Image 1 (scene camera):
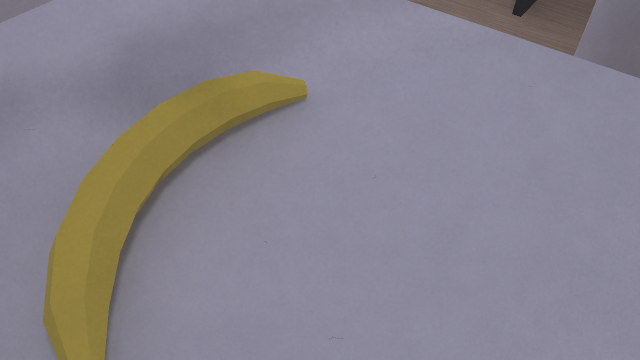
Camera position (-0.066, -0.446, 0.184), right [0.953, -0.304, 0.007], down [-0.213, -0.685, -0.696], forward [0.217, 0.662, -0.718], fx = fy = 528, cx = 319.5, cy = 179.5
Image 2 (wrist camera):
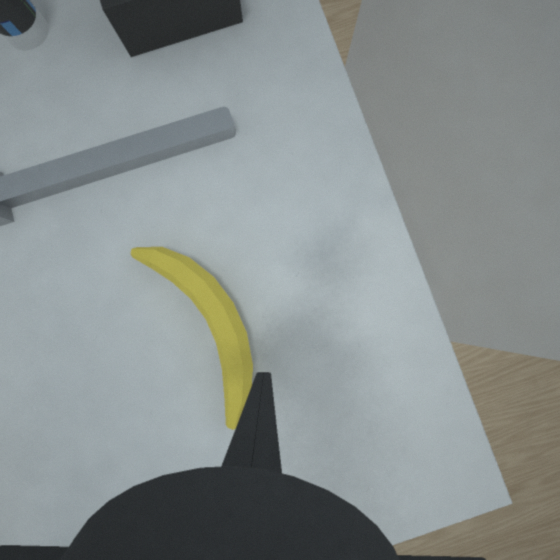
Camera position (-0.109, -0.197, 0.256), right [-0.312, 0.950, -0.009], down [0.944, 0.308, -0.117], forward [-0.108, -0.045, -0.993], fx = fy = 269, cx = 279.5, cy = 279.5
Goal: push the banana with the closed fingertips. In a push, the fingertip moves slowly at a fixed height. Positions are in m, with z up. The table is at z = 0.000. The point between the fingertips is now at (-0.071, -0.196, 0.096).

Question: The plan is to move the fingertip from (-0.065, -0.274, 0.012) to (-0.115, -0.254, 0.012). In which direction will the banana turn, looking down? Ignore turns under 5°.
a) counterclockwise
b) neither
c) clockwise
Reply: c

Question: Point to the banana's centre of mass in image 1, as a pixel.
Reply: (157, 169)
